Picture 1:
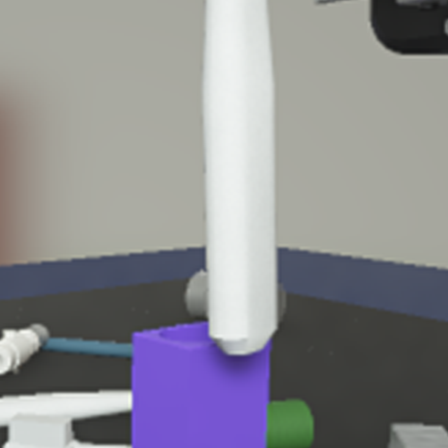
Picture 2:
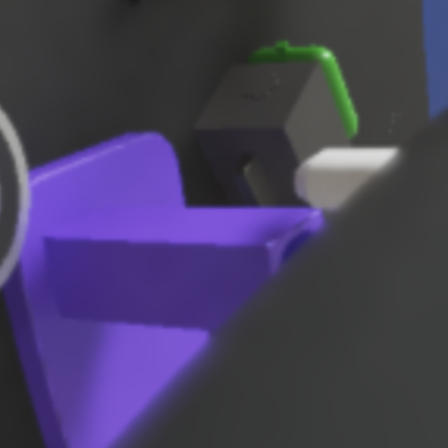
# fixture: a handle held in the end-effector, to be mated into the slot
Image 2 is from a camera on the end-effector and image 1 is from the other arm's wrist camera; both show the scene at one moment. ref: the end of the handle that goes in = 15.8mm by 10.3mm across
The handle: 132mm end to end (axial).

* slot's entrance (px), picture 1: [201, 333]
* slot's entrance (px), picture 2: [303, 270]
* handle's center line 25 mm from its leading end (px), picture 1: [240, 229]
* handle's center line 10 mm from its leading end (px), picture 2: [347, 179]
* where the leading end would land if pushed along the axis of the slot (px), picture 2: [302, 178]
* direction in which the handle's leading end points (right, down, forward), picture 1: [0.07, 0.97, 0.25]

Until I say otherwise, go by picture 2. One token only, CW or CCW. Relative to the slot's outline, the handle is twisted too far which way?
CCW
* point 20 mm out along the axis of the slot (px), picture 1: [204, 245]

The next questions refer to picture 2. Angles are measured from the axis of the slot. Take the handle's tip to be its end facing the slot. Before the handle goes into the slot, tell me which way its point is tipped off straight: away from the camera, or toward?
Toward
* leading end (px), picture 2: [304, 178]
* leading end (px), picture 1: [243, 349]

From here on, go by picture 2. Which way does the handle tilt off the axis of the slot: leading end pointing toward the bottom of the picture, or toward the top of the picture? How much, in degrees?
1° up
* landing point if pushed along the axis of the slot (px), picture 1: [242, 351]
